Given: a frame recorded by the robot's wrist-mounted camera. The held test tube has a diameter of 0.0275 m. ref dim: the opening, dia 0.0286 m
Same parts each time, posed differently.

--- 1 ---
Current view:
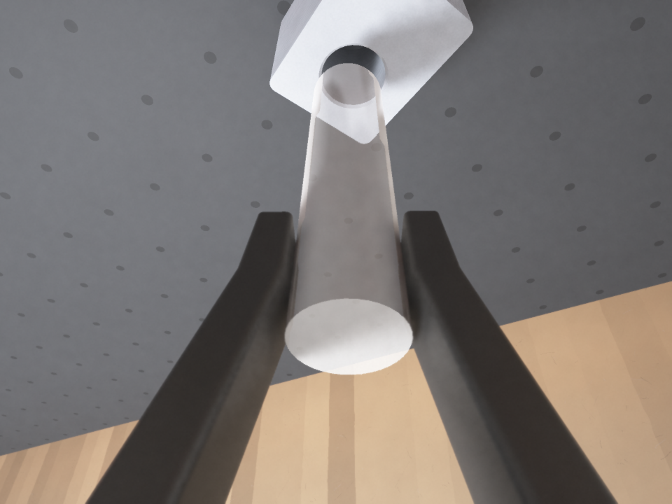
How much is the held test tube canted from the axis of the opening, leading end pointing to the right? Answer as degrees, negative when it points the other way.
0.2
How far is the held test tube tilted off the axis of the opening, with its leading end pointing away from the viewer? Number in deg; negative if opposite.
7.0

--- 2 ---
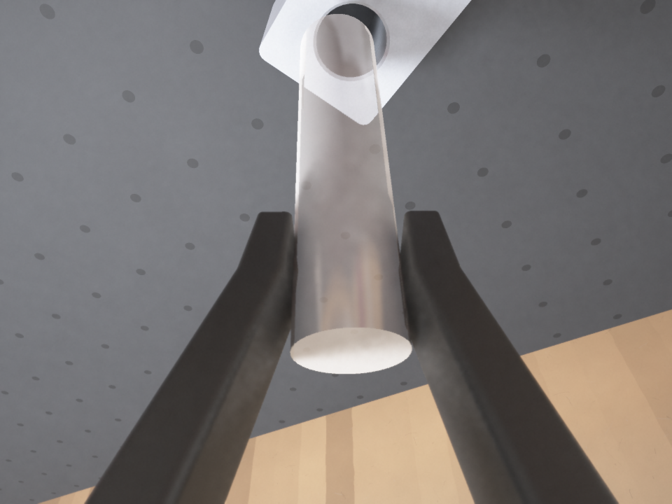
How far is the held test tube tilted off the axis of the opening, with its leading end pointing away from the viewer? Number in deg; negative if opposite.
-12.7

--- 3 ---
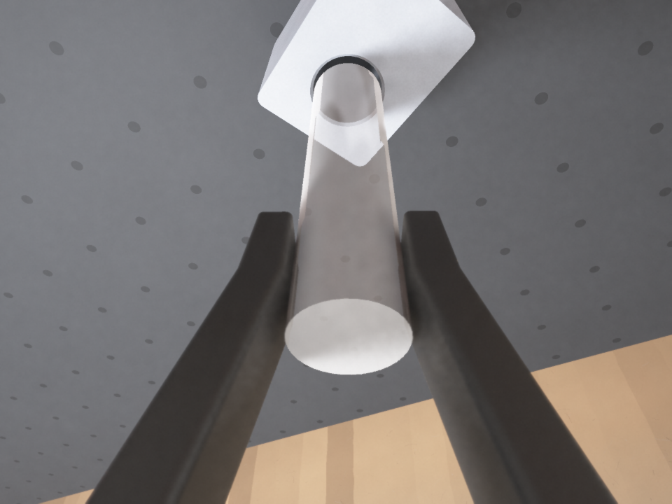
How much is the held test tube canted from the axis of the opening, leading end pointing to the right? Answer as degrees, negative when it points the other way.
0.0
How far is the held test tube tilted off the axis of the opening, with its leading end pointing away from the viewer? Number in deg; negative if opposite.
0.0

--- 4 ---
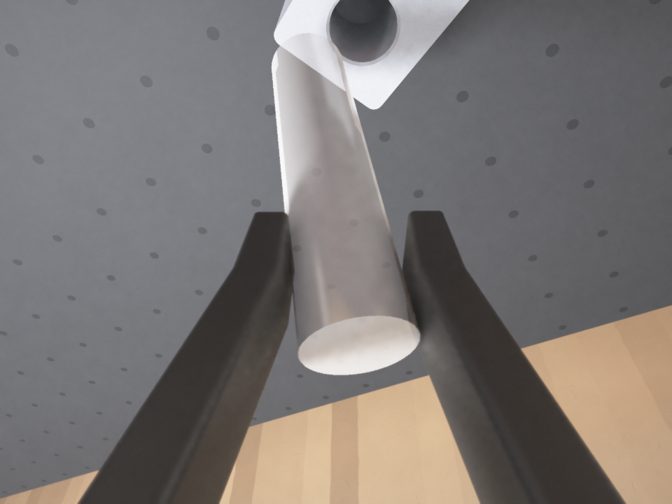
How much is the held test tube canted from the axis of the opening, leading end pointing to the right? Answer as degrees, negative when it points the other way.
-9.1
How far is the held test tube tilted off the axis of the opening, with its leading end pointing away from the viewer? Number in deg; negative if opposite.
-7.5

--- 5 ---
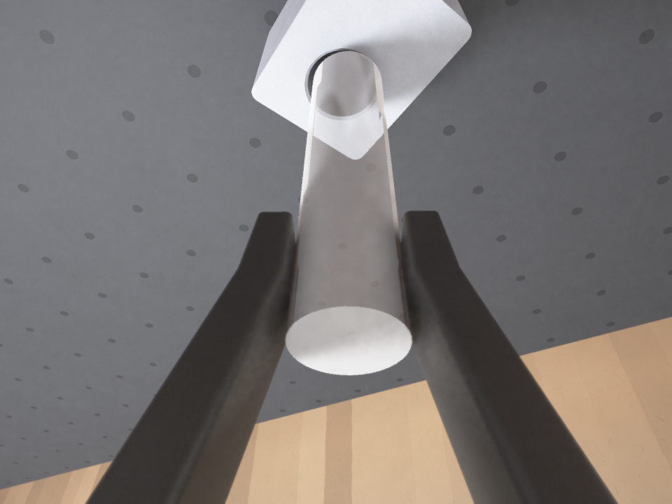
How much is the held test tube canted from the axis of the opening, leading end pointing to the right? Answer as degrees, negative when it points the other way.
0.0
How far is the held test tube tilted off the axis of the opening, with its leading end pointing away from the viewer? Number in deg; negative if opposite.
0.0
